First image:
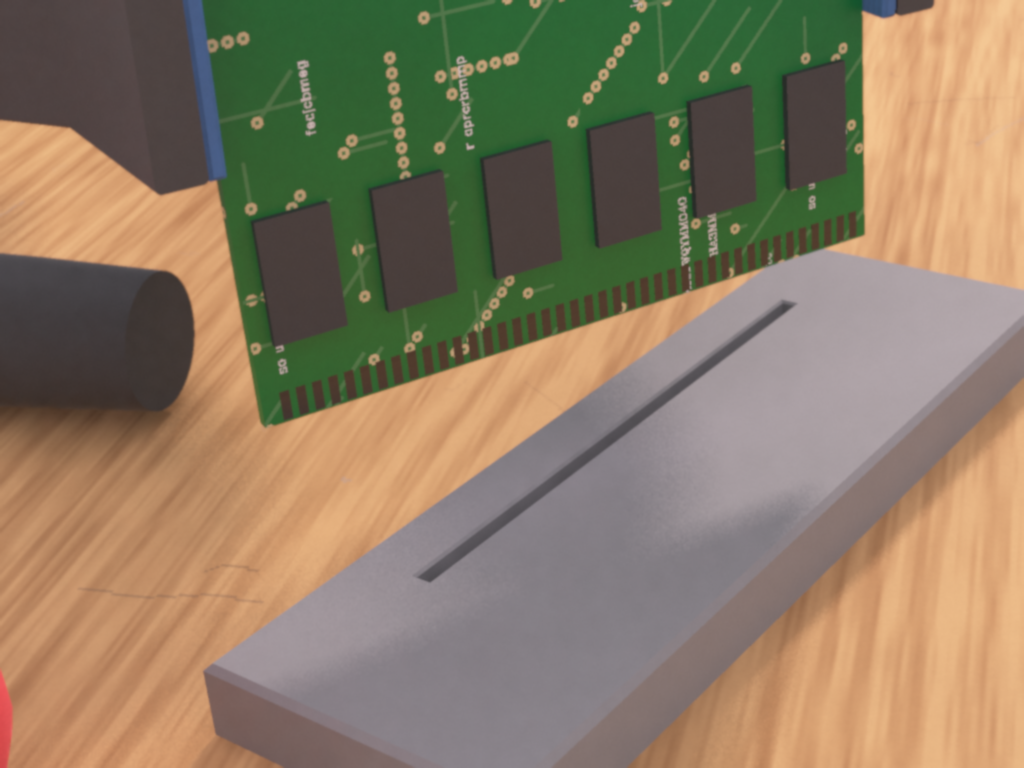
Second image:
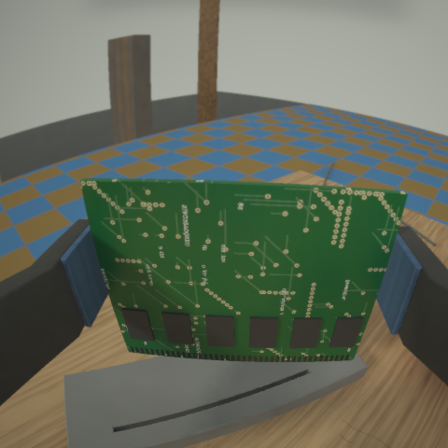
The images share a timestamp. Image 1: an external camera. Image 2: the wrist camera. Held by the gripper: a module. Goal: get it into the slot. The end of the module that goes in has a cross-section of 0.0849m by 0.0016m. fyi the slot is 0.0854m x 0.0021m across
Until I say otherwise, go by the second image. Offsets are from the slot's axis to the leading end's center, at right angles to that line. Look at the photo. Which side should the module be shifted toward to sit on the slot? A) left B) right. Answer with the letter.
A
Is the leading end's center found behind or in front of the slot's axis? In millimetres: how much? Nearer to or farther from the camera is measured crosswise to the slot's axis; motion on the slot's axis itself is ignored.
6 mm behind
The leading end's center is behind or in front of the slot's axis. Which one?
Behind
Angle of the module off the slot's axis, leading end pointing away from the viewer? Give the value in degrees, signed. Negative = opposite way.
+1
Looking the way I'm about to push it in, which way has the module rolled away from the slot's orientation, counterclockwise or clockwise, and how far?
Clockwise, 24°.
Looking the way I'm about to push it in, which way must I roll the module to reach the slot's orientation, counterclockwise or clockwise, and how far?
Counterclockwise, 24°.
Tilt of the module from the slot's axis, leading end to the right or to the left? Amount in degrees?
0 degrees
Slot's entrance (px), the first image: [627, 423]
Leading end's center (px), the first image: [584, 323]
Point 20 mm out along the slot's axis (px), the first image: [619, 287]
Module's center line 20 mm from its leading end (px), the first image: [570, 170]
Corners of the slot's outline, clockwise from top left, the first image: [424, 569], [777, 304], [789, 307], [438, 574]
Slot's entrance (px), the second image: [215, 403]
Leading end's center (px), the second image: [240, 360]
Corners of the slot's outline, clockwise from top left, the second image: [116, 426], [304, 370], [307, 373], [117, 431]
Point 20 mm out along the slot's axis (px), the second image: [211, 377]
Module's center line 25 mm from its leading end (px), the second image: [239, 313]
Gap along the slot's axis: 21 mm
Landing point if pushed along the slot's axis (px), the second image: [240, 389]
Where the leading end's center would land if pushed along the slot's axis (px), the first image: [594, 469]
